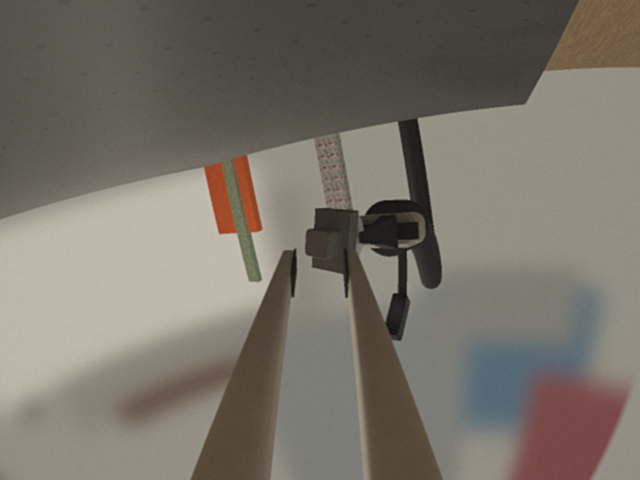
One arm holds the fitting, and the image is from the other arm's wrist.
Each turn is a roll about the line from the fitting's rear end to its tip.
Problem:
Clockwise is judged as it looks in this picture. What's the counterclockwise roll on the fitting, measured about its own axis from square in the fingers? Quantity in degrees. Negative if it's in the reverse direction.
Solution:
-9.9
